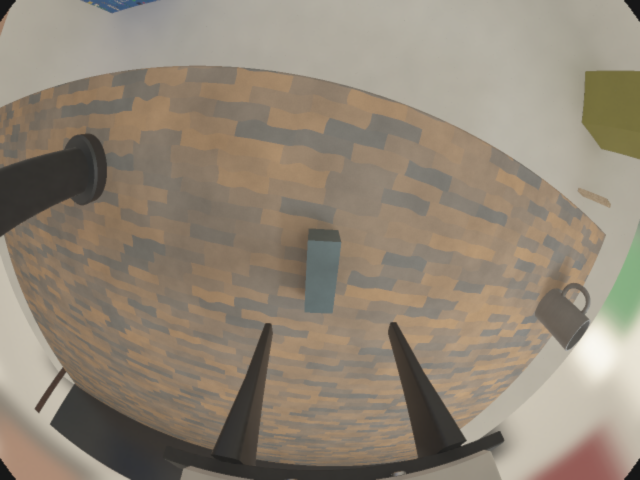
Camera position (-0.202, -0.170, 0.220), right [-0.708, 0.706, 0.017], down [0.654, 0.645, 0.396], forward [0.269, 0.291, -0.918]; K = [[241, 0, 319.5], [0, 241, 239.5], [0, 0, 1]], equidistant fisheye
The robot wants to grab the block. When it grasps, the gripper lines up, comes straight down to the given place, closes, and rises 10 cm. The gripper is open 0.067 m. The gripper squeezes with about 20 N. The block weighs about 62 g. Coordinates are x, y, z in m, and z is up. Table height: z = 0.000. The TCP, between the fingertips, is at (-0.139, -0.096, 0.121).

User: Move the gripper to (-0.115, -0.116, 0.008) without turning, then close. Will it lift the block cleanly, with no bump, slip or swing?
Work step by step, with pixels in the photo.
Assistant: Open fingertips: (259, 247) and (326, 248)
Their height above the table: 0.008 m
Way in: a finger hits the block at (327, 262).
Answer: No.

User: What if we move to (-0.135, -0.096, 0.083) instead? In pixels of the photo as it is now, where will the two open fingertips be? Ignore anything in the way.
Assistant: (276, 293) and (370, 293)

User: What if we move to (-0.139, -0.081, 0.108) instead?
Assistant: (293, 325) and (396, 323)
